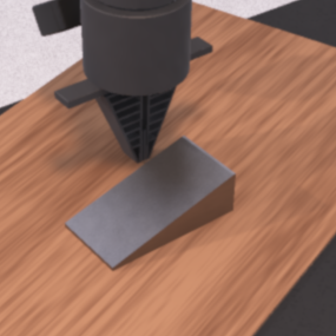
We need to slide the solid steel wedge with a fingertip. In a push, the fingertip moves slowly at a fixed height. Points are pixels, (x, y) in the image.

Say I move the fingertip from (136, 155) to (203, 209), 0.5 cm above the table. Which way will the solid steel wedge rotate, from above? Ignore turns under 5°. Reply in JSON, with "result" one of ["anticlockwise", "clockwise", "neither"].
{"result": "clockwise"}
